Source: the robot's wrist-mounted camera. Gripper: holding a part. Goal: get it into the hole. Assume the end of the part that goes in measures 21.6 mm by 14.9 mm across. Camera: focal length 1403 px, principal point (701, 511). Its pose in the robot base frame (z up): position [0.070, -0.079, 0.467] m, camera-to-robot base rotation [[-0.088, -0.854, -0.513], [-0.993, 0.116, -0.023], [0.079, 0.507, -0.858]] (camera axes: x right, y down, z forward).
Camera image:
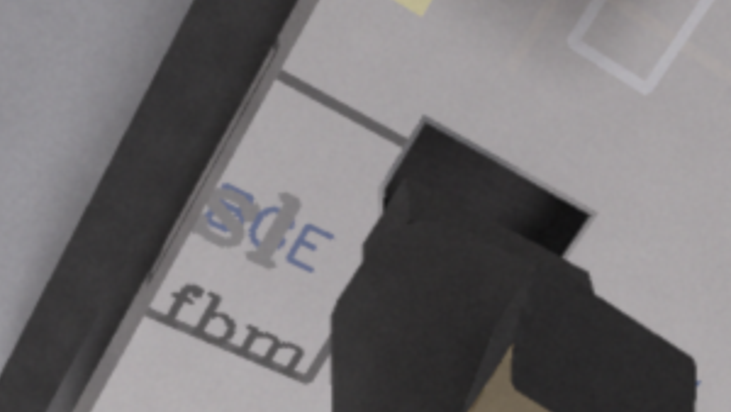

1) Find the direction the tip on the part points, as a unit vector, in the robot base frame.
[0.21, 0.10, -0.97]

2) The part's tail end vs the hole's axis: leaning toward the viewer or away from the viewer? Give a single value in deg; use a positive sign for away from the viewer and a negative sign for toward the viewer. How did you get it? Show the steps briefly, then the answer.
If it were straight, the part would be seen about 29° from end-on
It's seen about 33° from end-on
Its tail end leans 33 - 29 = 4° away from the viewer, so its tip points toward the viewer
Answer: 4

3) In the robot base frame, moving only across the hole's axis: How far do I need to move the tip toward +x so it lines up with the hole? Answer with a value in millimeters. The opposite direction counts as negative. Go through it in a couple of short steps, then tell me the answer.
Move to the right ≈ 3.0 mm, along [0.09, -0.98, -0.16]
Move away from the viewer ≈ 3.2 mm, along [-0.99, -0.07, -0.16]
x: 3.0 × 0.09 + 3.2 × -0.99 = -2.9 mm
Answer: -2.9

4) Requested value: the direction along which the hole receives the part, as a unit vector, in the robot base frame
[0.14, 0.17, -0.98]

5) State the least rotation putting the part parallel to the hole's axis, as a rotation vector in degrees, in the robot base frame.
[4, 4, 1]

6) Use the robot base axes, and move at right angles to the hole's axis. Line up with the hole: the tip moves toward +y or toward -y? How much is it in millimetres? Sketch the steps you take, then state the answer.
Move to the right ≈ 3.0 mm, along [0.09, -0.98, -0.16]
Move away from the viewer ≈ 3.2 mm, along [-0.99, -0.07, -0.16]
y: 3.0 × -0.98 + 3.2 × -0.07 = -3.2 mm
Answer: 3.2 mm -y

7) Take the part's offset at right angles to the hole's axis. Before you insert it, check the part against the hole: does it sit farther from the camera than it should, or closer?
Closer

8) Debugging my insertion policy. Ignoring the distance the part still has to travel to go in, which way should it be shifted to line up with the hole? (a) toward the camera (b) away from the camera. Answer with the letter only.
b

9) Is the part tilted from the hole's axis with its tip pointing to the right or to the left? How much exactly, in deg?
4° right

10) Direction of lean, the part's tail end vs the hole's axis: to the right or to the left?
Left

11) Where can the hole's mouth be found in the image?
(476, 224)

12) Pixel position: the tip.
(463, 278)

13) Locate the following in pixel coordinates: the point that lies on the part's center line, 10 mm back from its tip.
(470, 334)

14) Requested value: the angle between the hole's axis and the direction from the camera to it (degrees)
27

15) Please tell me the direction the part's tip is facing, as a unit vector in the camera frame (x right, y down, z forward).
[-0.20, -0.66, 0.72]

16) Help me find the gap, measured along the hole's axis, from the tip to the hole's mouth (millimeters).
17.4

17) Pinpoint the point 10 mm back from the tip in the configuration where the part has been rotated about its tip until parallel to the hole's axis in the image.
(476, 327)

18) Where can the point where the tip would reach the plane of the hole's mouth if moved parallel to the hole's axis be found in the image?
(443, 206)

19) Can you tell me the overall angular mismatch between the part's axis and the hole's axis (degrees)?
5
